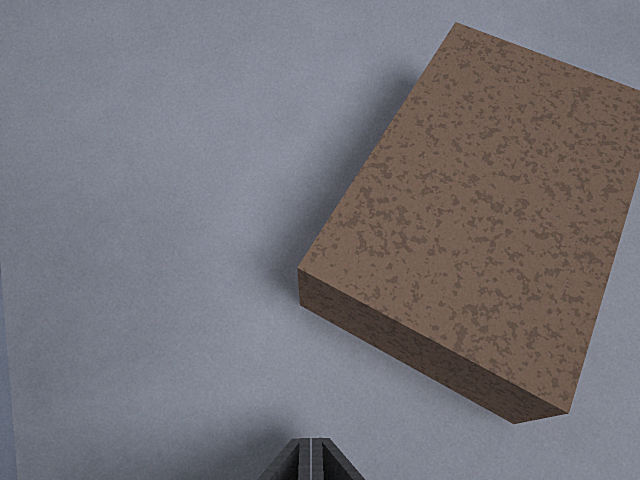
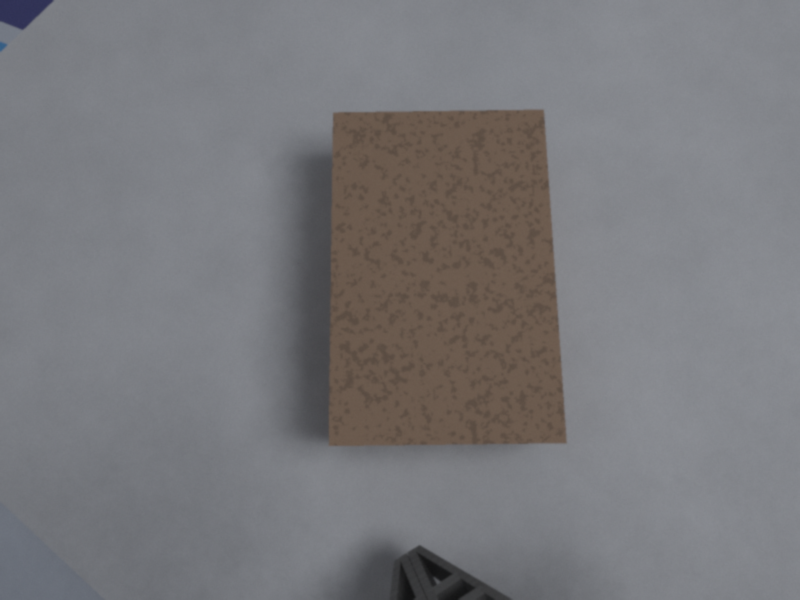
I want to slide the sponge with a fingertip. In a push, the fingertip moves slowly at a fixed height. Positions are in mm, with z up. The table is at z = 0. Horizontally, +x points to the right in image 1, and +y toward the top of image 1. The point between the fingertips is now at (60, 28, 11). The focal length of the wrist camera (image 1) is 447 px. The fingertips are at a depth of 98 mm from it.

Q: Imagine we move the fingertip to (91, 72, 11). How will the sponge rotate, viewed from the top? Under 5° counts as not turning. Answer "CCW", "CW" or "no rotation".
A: no rotation
